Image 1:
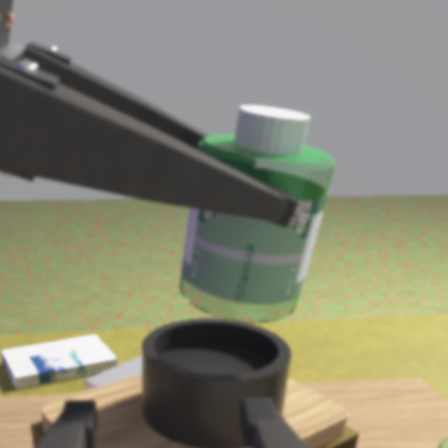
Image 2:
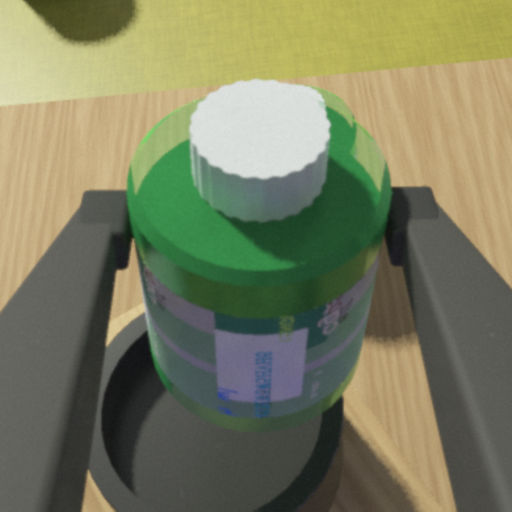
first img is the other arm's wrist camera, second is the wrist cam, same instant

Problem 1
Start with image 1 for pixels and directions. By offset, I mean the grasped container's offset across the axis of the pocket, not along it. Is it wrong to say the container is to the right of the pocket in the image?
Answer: No
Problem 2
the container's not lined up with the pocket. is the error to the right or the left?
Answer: to the right
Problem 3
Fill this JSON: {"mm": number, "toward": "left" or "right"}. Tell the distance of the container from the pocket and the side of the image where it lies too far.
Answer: {"mm": 7.8, "toward": "right"}
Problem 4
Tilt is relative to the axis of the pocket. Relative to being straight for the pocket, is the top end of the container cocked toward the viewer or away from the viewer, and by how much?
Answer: Toward the viewer, 4°
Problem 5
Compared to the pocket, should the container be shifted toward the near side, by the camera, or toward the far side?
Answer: Toward the far side, 13.5 mm.
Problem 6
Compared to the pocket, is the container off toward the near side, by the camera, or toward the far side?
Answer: Toward the near side, 13.5 mm.
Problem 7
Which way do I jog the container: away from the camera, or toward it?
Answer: away
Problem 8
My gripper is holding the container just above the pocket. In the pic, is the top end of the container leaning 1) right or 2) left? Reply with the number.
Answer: 1
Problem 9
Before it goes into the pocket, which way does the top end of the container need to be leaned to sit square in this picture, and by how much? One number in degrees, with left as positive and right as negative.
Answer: 6°
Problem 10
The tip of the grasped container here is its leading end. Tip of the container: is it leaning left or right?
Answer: Left.
